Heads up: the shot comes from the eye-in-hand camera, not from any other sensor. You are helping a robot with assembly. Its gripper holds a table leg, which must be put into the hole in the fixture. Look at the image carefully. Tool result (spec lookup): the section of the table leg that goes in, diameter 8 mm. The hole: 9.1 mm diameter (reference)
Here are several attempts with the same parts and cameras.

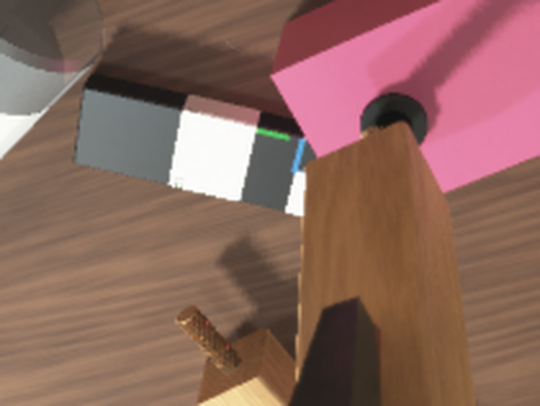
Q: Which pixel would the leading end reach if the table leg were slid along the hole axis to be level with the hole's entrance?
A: (375, 135)
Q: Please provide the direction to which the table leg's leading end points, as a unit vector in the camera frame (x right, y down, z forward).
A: [-0.04, -0.54, 0.84]
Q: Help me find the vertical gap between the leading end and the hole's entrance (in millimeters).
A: 2.4

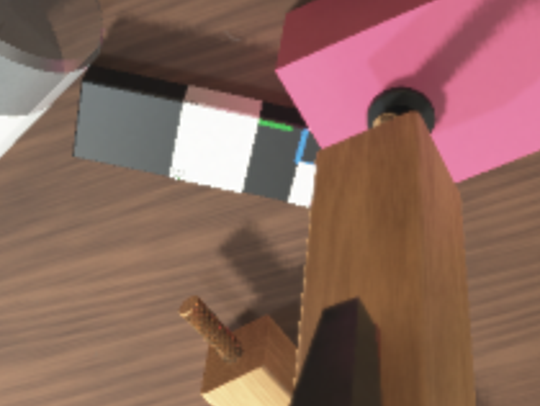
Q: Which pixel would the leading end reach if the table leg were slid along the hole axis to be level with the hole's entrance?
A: (389, 125)
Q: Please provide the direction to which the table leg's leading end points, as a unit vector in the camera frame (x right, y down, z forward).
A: [0.00, -0.58, 0.82]
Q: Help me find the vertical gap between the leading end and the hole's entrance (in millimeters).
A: 0.3

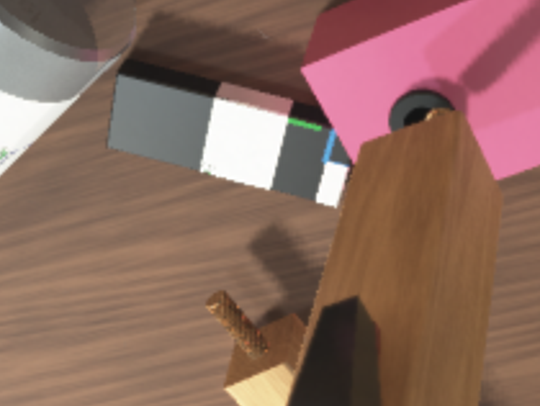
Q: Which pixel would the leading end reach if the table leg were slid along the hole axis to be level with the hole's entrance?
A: (442, 116)
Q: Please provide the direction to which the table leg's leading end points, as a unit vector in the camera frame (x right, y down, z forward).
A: [0.13, -0.59, 0.80]
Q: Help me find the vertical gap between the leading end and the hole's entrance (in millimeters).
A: 3.0

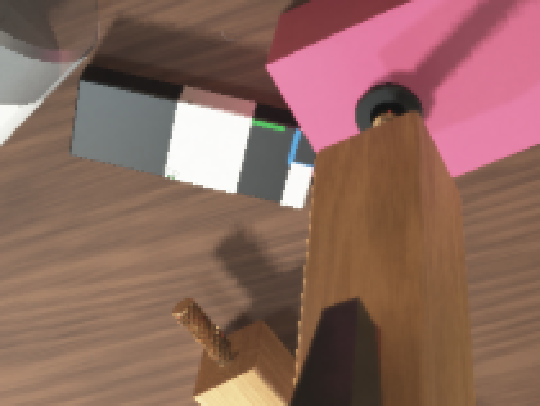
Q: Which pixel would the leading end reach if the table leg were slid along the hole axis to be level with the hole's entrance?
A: (389, 119)
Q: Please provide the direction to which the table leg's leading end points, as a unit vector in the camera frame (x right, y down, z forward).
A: [0.00, -0.58, 0.82]
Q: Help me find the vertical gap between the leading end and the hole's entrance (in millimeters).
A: 3.6

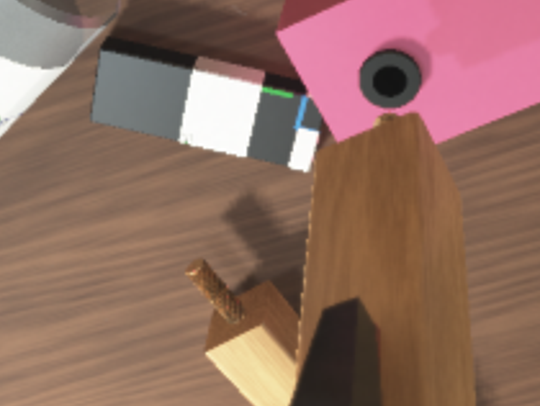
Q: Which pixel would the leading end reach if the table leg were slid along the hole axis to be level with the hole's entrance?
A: (389, 81)
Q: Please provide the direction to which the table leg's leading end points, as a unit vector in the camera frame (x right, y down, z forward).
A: [0.00, -0.58, 0.82]
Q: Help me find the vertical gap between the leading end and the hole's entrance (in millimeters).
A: 25.6

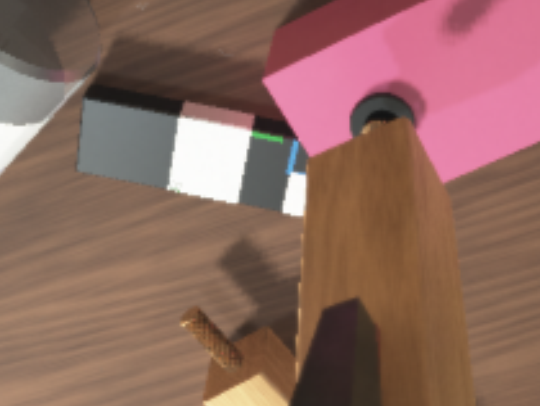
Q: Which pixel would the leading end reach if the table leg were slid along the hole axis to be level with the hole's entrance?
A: (377, 113)
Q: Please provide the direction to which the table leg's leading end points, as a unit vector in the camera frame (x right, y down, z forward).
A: [-0.03, -0.56, 0.83]
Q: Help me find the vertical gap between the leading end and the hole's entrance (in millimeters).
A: 11.1

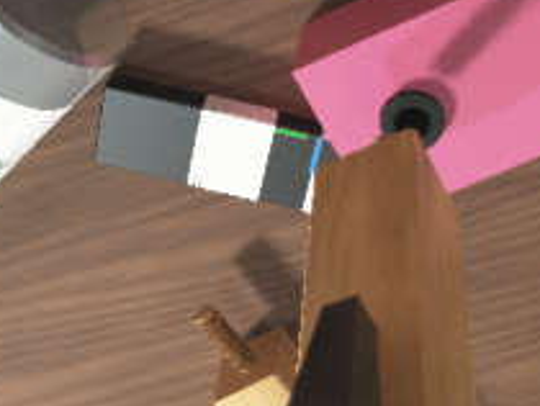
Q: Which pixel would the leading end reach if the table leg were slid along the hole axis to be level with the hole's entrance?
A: (385, 133)
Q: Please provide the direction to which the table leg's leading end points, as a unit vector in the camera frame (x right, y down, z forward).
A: [-0.01, -0.53, 0.85]
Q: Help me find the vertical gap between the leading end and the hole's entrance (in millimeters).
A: 8.1

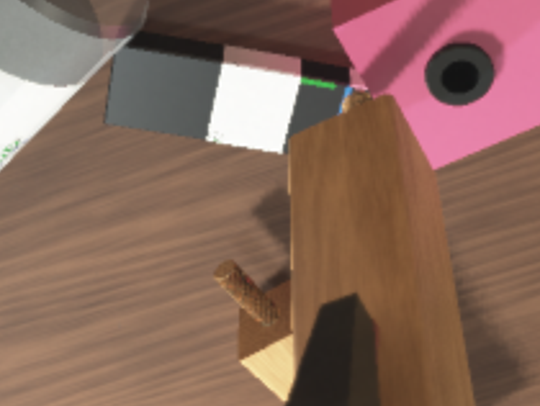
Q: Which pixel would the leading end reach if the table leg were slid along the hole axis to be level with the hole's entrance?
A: (358, 104)
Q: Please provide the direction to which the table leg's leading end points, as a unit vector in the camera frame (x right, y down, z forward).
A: [-0.07, -0.62, 0.78]
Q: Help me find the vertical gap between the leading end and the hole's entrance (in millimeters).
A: 0.3
